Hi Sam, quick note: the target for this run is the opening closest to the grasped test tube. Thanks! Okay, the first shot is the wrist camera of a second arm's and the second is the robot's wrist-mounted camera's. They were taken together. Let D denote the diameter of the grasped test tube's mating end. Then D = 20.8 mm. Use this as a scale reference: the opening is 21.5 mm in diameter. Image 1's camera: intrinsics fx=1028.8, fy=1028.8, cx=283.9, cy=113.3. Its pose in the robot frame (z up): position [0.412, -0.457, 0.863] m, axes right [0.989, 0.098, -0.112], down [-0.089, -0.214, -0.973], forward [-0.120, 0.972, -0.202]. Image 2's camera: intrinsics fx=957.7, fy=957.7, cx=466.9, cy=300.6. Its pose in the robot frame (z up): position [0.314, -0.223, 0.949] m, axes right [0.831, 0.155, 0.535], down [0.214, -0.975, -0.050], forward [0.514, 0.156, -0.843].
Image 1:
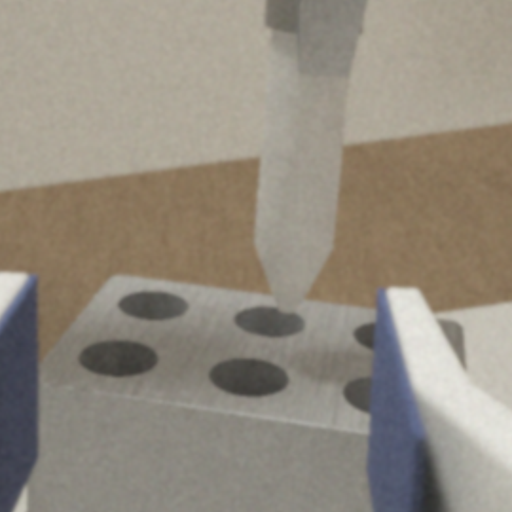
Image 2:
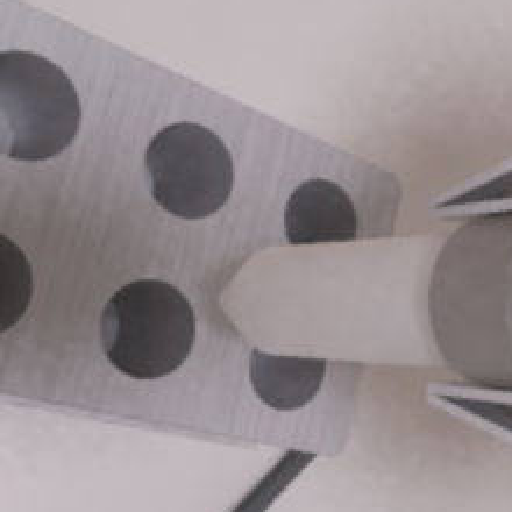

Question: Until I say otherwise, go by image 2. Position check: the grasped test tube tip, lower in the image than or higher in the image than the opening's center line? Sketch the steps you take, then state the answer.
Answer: Leading end at [230, 300], opening at [149, 329]
Gap along the axis ≈ 16.9 mm
Pushed straight in, it lands at [191, 300]
Its miss has a component of 29.7 px up in the image
Scale that way ≈ 4.63 px/mm
Offset = 29.7 / 4.63 = 6.4 mm
Answer: higher
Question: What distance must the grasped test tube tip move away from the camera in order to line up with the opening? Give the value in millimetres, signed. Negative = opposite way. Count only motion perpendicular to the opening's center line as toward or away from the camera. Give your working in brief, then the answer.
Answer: Image 2: leading end at [230, 300], opening at [149, 329]
Image 1: leading end at [287, 309], opening at [248, 376]
Let g be the gap along the axis, d the offset away from image 2's camera, and s the offset downward in image 2
s ≈ -6.4 mm
In image 2 it looks 15.5 mm out along the axis: 0.42 g + 0.91 d + 0.03 s = 15.5
In image 1 it looks 18.3 mm out along the axis: 0.88 g + 0.04 d - 0.46 s = 18.3
Solving: g = 17.0 mm, d = 9.4 mm
Answer: -9.4
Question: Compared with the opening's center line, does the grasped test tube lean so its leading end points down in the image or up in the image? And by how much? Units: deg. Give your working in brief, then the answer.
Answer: Leading end at [230, 300]
50 mm back along its center line: [380, 300]
If it were straight, that would be at [380, 300]
The difference has a component of 0.0 px up in the image
At about 5.93 px/mm, that's 0.0 / 5.93 = 0.0 mm
Its tail end leans asin(0.0 / 50) = 0° that way
Answer: 0°
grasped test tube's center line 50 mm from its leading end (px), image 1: [303, 129]
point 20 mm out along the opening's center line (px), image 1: [254, 307]
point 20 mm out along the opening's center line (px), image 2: [194, 331]
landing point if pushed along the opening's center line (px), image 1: [282, 366]
